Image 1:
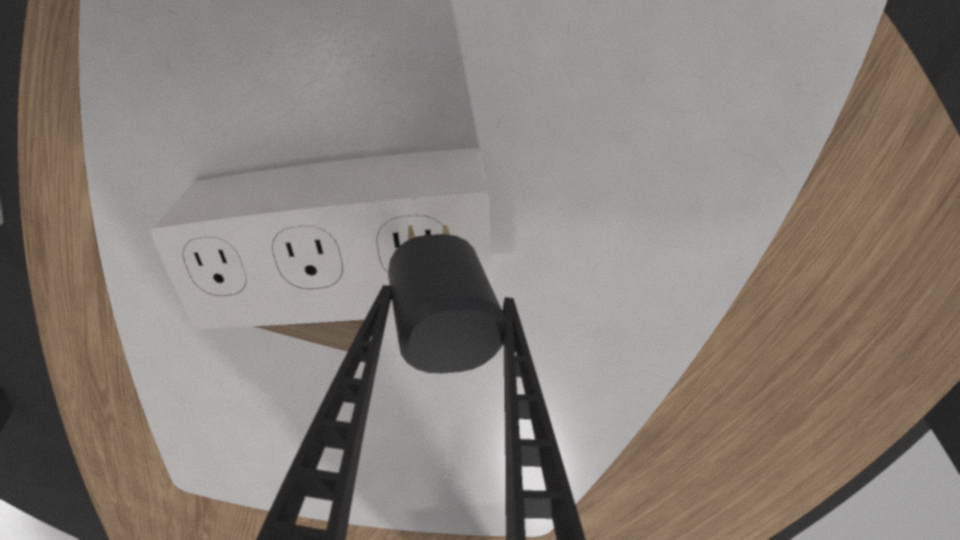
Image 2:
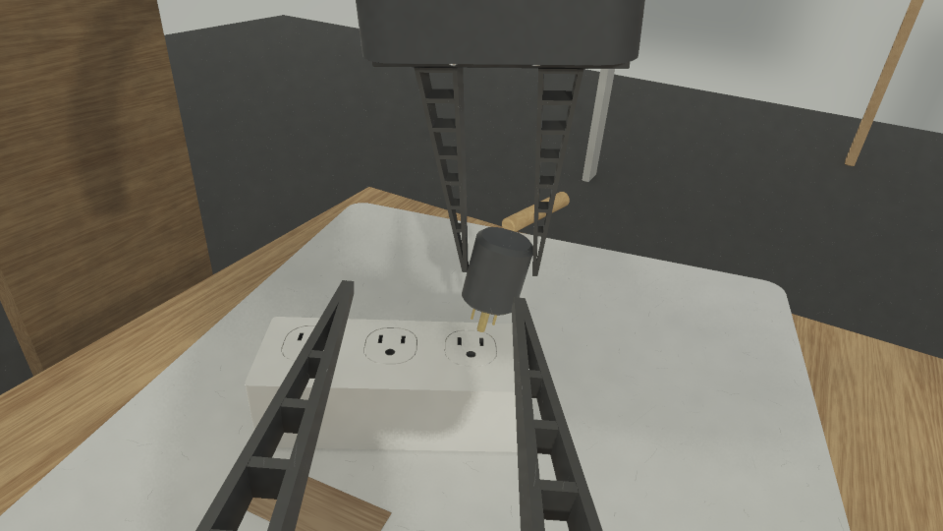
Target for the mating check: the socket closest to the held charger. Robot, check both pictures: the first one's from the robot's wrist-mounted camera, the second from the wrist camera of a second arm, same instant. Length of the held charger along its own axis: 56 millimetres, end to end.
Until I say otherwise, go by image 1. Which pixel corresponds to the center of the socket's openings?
(414, 249)
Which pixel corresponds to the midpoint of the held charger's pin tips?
(426, 244)
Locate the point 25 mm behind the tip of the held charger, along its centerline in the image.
(437, 282)
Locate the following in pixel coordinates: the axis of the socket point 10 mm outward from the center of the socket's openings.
(413, 264)
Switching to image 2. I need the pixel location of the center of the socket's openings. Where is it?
(470, 347)
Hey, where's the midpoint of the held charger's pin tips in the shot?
(481, 324)
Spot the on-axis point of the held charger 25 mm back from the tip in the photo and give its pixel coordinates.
(492, 287)
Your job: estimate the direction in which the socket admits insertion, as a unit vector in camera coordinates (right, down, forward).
[-0.06, 0.85, 0.53]
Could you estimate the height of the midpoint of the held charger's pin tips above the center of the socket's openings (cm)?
1.0
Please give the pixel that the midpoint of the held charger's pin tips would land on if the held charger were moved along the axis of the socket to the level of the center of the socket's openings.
(480, 338)
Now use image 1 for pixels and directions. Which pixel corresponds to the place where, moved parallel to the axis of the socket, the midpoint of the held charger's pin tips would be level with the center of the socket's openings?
(426, 230)
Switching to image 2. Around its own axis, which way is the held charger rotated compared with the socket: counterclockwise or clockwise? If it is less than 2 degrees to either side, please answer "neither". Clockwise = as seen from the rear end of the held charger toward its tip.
Clockwise
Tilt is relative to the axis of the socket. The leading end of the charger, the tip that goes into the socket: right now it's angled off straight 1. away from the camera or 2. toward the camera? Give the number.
2
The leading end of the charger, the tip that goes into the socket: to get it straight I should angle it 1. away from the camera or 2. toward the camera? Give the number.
1
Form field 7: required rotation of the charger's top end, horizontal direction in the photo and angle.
Left, 9°
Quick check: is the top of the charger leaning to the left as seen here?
No.
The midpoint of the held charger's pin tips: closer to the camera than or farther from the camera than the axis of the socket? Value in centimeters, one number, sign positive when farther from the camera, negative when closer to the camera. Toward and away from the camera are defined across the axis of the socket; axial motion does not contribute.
0.9
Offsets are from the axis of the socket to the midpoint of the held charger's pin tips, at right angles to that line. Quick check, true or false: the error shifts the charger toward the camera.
False
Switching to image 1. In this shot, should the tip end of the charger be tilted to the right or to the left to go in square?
It should be tilted to the right.
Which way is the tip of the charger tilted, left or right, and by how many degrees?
Left, 9 degrees
